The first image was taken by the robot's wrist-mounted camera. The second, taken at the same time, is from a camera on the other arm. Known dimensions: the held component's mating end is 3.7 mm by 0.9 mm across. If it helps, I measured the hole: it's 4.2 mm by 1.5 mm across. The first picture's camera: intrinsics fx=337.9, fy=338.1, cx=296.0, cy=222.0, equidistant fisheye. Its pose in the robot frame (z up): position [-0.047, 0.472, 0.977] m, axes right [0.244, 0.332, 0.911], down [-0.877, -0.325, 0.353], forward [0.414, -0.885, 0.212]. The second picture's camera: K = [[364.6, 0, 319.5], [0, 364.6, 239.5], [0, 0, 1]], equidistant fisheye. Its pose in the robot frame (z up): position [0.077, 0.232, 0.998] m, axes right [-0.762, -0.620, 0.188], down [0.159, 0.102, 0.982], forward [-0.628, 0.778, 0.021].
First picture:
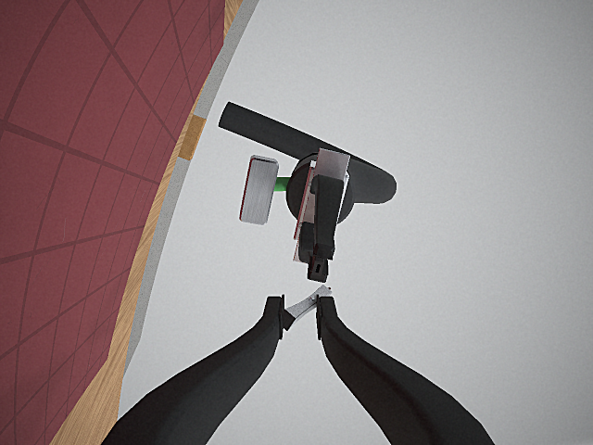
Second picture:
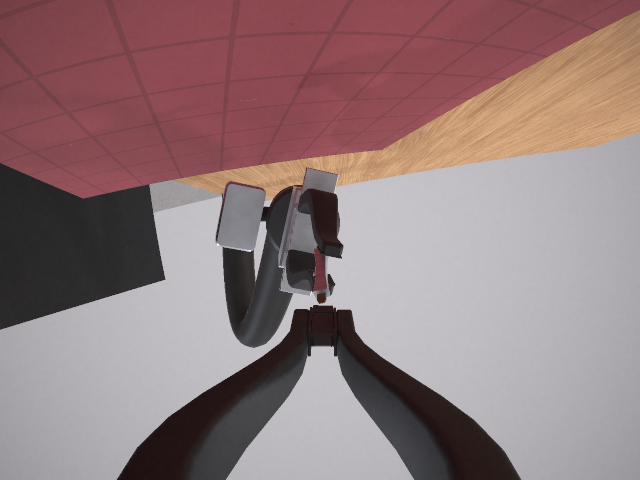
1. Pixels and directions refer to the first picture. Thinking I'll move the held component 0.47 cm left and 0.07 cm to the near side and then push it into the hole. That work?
Not yet. Tilt the held component's back end 26° right and 9° to the far side, pivoting on its tip. Twist it 16° counterclockwise, as seen from its back end. Then make that move, and guide it straight in.
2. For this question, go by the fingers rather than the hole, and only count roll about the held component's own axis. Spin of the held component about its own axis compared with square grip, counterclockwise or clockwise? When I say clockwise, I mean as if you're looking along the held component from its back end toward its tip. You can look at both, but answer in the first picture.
clockwise
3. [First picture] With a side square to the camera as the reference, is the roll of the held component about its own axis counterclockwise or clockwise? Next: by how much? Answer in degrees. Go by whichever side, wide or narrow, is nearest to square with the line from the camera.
Hard to tell from this view: somewhere between 3° clockwise and 29° counterclockwise. A closer look or another angle would help.
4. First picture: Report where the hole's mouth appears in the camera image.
(317, 268)
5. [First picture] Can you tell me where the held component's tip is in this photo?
(329, 290)
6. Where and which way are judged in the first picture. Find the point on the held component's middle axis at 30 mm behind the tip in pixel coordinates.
(290, 317)
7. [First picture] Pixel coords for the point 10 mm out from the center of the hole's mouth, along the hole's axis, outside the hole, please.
(317, 277)
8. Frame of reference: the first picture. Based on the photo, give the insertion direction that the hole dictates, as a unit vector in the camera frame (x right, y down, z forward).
[0.07, -0.28, 0.96]
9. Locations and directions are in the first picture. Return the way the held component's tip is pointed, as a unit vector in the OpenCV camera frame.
[0.50, -0.13, 0.85]
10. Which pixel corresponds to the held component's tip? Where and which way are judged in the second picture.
(321, 302)
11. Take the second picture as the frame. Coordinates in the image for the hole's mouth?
(322, 310)
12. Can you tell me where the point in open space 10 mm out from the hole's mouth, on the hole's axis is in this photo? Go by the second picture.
(323, 301)
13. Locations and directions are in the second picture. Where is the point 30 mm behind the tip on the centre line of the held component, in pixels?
(321, 255)
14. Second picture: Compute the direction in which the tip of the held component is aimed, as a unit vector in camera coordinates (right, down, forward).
[0.00, 0.62, -0.78]
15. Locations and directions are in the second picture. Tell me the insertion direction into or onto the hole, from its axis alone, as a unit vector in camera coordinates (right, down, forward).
[-0.01, 0.19, -0.98]
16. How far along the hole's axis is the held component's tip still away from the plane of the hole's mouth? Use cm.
2.02 cm
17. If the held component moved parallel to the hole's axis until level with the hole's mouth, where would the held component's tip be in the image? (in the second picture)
(321, 322)
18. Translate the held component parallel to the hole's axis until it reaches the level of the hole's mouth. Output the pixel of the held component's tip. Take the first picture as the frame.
(328, 269)
